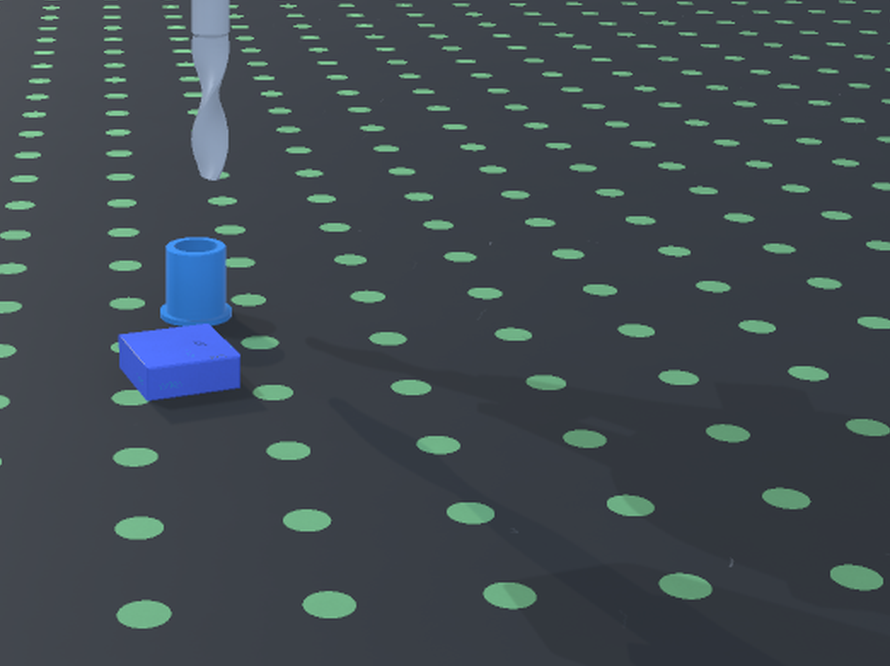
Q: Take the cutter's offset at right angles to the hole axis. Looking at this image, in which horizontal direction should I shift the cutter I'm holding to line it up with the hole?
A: To the left.
